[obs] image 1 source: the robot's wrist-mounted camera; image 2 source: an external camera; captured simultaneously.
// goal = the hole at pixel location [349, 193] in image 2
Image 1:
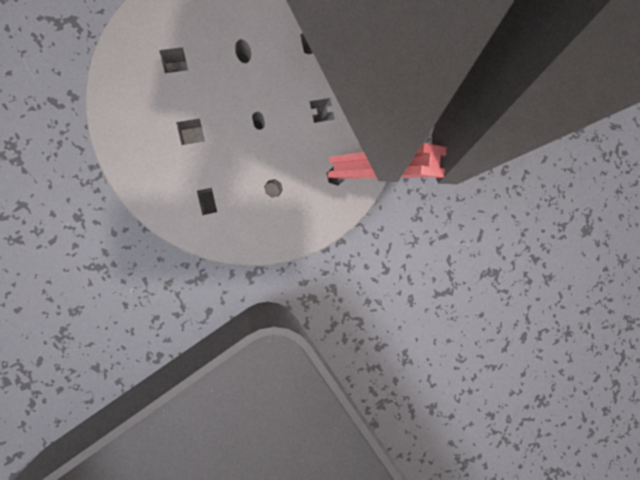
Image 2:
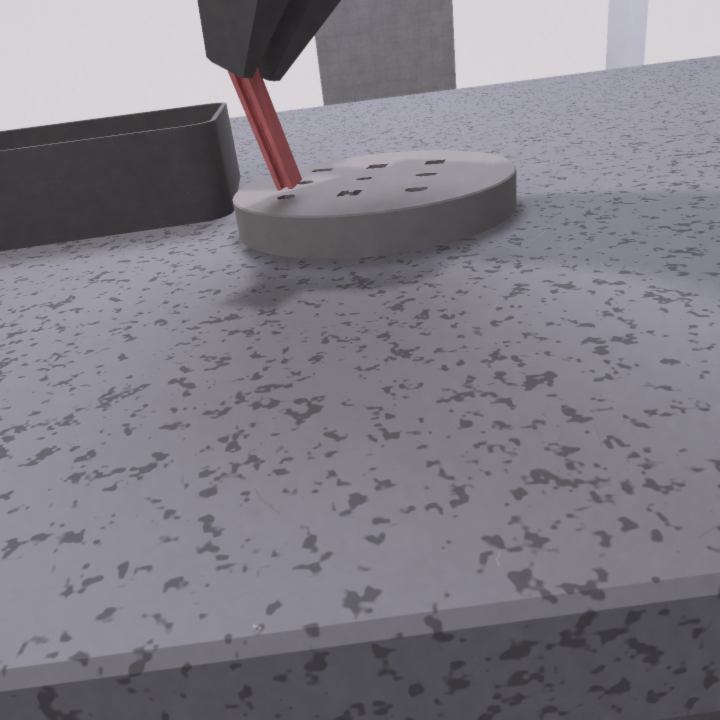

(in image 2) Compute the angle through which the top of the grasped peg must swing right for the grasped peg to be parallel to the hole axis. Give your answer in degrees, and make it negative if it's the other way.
12
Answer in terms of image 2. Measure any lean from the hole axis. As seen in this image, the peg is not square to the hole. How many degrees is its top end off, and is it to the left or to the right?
12 degrees, to the left
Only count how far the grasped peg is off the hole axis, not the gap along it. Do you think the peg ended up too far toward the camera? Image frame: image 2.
No
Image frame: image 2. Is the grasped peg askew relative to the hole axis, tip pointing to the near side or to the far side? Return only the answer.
Far side
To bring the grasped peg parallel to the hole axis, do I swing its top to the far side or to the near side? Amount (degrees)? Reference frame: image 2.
Far side, 8 degrees
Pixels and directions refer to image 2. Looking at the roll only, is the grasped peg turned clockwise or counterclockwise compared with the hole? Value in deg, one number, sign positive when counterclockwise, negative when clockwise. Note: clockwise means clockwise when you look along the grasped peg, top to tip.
-15
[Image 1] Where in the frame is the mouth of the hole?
x=322, y=110
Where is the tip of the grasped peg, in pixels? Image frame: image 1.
x=337, y=168
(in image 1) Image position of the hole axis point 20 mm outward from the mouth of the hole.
x=332, y=92
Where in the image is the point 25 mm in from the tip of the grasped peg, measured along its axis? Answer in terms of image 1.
x=369, y=165
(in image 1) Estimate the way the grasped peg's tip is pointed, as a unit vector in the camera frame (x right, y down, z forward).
[-0.40, -0.14, 0.90]
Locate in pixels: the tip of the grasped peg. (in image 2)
x=289, y=185
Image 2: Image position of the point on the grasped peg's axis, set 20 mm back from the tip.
x=271, y=139
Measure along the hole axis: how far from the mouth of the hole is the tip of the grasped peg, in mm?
4.7 mm
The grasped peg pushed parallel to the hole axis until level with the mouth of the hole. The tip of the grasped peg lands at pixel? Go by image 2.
x=291, y=196
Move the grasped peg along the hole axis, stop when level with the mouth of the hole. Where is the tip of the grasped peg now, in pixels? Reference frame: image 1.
x=334, y=170
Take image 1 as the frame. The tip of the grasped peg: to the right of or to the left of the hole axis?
Right
